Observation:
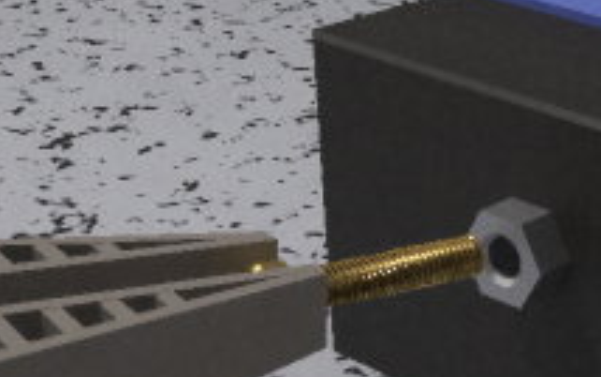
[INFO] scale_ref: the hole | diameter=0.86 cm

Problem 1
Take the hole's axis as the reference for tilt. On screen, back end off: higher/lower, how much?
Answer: Higher, 10°

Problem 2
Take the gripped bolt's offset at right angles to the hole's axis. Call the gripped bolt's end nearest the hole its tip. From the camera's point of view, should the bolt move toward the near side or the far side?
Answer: Toward the far side.

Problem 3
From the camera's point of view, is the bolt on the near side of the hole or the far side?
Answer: The near side.

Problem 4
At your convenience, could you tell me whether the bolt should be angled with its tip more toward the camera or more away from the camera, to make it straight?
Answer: Away
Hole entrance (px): (500, 260)
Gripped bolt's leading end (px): (473, 255)
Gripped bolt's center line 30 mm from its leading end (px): (334, 284)
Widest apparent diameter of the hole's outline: 45 px
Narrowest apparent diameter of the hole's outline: 30 px
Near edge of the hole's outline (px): (514, 253)
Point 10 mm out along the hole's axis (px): (465, 276)
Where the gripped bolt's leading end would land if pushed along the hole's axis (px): (500, 243)
